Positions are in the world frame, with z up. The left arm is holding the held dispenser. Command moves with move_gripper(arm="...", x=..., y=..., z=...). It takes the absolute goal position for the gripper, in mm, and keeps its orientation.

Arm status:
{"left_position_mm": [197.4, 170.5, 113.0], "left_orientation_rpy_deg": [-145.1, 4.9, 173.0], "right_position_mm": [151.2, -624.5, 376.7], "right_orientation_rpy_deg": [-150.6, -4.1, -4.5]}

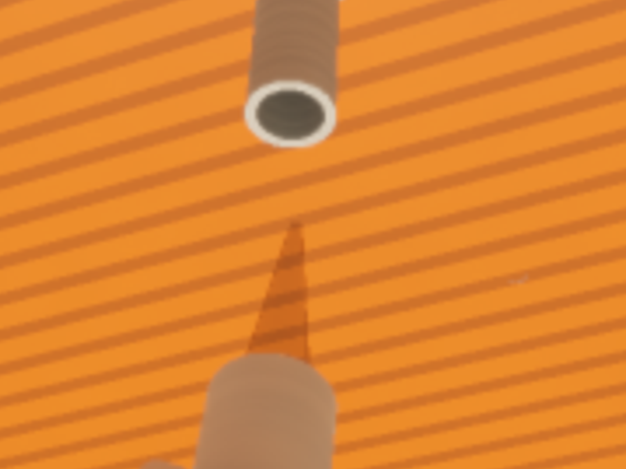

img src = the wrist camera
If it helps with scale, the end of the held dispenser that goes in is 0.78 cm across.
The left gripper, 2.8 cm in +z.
move_gripper(arm="left", x=197.4, y=170.5, z=141.0)

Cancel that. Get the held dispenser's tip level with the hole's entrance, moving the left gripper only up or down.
move_gripper(arm="left", x=197.4, y=170.5, z=91.2)
